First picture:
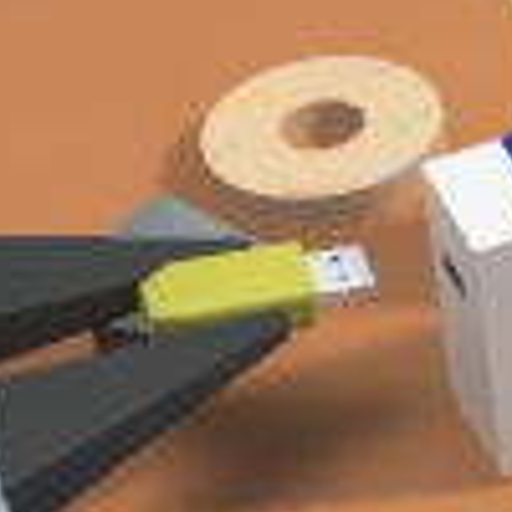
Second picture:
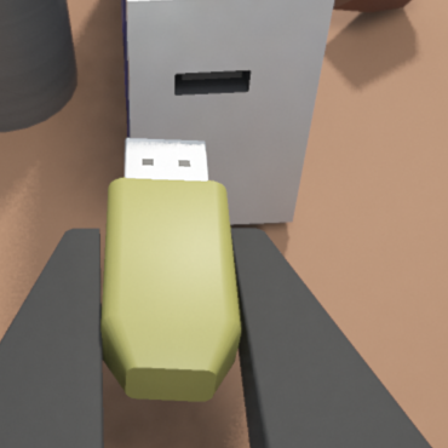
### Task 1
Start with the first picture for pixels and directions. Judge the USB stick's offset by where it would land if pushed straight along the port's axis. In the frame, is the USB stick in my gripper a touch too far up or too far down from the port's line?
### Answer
up
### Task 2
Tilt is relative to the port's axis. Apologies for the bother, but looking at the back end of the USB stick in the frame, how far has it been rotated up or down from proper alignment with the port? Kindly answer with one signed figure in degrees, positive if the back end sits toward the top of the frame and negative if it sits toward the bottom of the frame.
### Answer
+7°
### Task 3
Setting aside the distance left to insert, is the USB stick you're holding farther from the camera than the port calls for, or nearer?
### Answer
Farther
